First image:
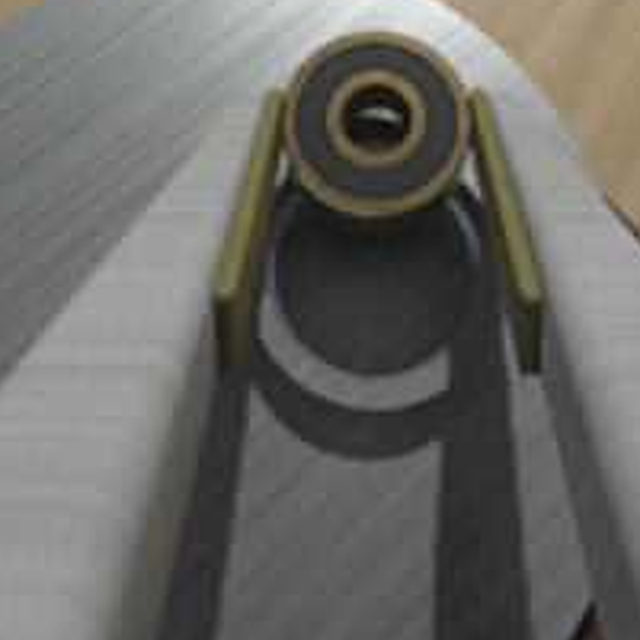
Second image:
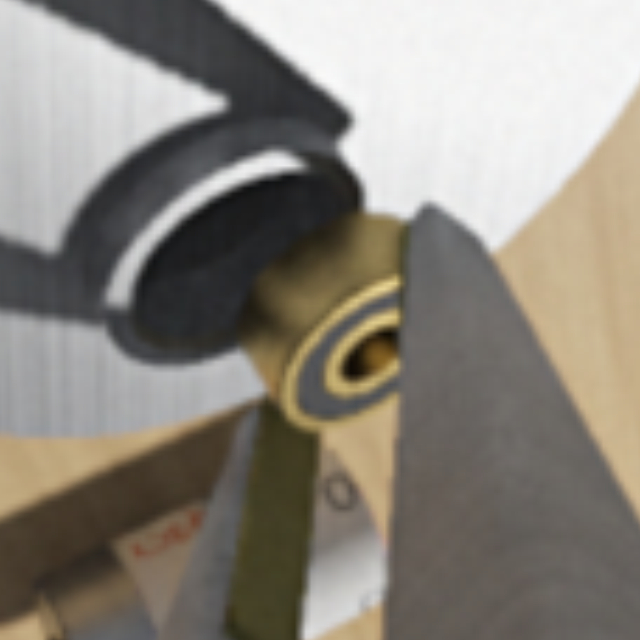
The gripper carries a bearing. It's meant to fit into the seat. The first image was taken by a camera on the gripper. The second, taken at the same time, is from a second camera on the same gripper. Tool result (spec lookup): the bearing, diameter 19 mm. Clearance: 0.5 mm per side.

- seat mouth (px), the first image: (374, 266)
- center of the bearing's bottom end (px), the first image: (376, 142)
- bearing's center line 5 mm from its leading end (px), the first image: (376, 127)
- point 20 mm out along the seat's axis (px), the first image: (381, 211)
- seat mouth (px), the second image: (240, 262)
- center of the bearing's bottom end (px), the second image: (328, 290)
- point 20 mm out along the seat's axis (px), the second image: (355, 444)
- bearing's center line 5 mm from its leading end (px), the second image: (356, 329)
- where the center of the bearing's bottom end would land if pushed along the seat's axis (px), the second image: (325, 286)
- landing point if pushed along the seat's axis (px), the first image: (376, 144)

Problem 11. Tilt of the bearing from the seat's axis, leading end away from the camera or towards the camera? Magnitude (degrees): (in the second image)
away, 2 degrees

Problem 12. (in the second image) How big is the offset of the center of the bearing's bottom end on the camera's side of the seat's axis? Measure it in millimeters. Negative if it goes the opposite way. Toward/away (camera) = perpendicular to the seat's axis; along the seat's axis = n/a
-11.3

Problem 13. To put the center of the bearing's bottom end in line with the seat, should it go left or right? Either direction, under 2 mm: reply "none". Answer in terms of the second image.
left
